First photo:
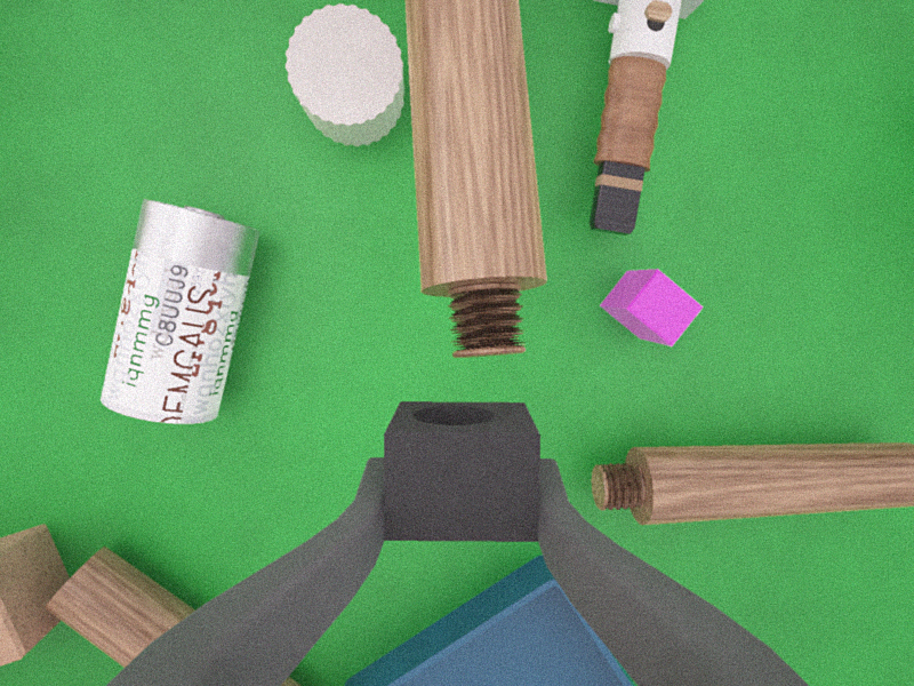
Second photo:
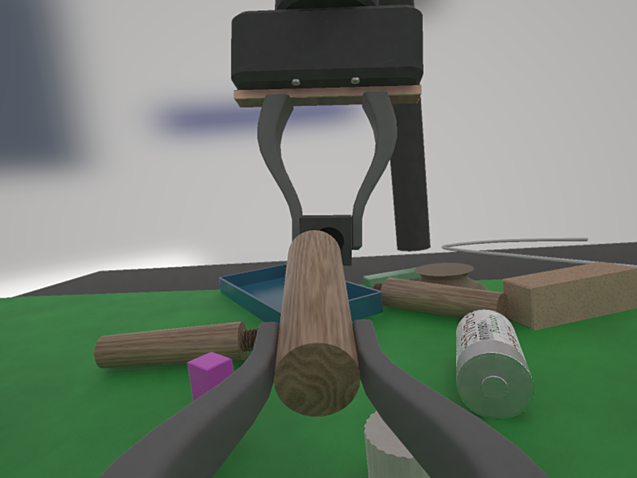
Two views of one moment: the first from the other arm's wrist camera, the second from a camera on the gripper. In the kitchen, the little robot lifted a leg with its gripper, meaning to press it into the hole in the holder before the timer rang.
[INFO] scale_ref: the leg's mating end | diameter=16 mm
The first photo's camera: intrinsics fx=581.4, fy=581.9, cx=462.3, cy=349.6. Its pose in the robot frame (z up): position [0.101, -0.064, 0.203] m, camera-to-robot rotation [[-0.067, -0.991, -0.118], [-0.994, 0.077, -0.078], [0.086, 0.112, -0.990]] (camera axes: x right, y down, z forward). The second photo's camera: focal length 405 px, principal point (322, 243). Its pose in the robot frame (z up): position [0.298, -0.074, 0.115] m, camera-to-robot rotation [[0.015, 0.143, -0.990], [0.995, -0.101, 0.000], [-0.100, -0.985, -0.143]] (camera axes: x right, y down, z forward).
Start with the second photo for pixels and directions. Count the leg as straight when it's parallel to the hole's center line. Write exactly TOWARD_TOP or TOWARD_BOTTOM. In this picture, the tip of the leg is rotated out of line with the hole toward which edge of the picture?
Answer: TOWARD_TOP
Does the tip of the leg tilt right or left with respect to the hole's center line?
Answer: Left
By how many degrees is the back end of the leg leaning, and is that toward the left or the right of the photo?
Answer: 5°, toward the right.
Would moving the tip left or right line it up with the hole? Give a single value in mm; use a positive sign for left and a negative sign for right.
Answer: -7
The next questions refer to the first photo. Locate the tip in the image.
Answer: (489, 355)
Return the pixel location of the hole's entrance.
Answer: (454, 414)
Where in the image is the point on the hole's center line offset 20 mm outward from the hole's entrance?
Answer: (454, 319)
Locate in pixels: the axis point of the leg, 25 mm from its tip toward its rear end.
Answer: (479, 236)
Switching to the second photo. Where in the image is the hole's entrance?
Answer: (328, 242)
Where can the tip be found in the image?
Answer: (314, 247)
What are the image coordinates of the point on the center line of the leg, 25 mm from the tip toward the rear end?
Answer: (314, 263)
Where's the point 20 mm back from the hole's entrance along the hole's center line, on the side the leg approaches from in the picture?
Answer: (327, 247)
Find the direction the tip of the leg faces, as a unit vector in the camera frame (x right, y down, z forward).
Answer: [-0.03, -0.30, 0.95]
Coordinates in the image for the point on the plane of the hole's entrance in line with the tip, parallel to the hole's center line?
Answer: (316, 243)
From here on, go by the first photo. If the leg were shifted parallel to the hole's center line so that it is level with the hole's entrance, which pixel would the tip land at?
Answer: (488, 414)
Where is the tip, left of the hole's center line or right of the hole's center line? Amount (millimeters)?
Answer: 7 mm right
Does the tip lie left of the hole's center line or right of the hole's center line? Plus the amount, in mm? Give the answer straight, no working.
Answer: 7 mm right
